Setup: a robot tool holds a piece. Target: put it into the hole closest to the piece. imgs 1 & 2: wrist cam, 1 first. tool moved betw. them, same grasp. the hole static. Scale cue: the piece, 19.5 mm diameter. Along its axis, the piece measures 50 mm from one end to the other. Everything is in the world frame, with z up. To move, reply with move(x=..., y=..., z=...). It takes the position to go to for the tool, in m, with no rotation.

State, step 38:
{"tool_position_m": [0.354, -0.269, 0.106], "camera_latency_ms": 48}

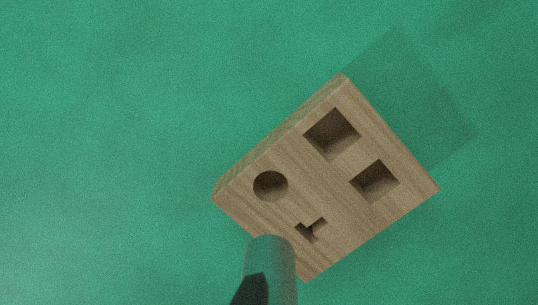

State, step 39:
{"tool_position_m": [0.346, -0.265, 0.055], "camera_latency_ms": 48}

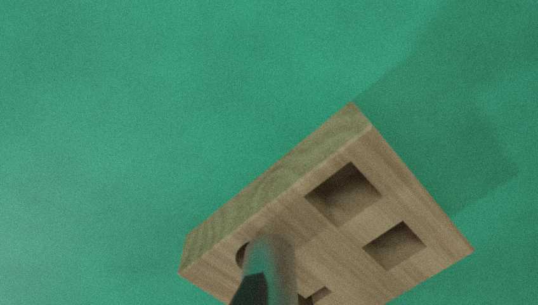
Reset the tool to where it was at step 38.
move(x=0.354, y=-0.269, z=0.106)

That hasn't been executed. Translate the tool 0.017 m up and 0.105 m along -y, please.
move(x=0.346, y=-0.370, z=0.072)
